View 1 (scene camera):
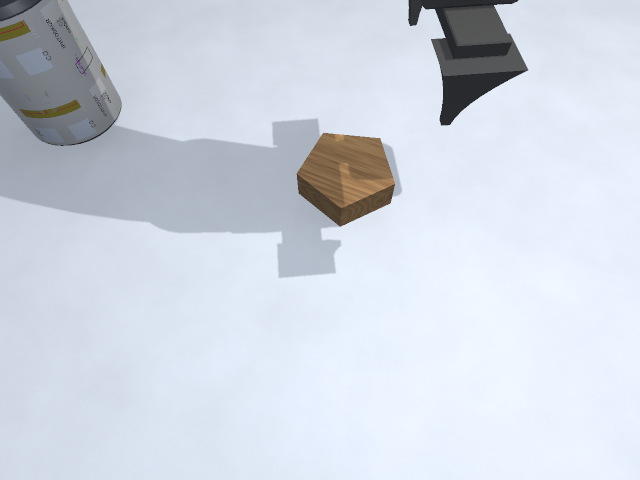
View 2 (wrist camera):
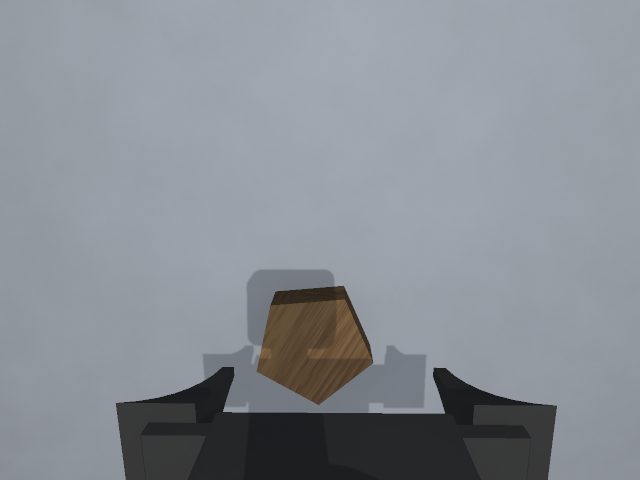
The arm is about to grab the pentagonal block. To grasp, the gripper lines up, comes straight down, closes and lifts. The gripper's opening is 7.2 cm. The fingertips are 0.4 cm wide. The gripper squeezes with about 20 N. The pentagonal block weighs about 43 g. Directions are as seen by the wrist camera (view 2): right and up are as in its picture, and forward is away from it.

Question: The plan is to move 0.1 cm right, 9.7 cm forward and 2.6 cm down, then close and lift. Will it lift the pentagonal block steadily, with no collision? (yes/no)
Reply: no

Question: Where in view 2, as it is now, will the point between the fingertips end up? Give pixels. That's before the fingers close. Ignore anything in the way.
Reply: (329, 366)

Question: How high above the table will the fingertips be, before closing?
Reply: 2.1 cm

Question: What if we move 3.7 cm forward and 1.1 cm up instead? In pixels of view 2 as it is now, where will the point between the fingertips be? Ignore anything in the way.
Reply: (330, 322)

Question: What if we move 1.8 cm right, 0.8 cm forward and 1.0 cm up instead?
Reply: (379, 339)

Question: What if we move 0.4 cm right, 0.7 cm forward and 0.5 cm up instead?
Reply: (342, 351)

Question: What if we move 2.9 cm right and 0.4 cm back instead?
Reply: (415, 375)

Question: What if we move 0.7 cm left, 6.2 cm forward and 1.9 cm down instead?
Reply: (316, 372)

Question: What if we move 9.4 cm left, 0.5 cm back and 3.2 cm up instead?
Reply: (65, 284)

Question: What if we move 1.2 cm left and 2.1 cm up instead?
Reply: (299, 314)

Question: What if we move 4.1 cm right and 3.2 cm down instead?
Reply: (445, 461)
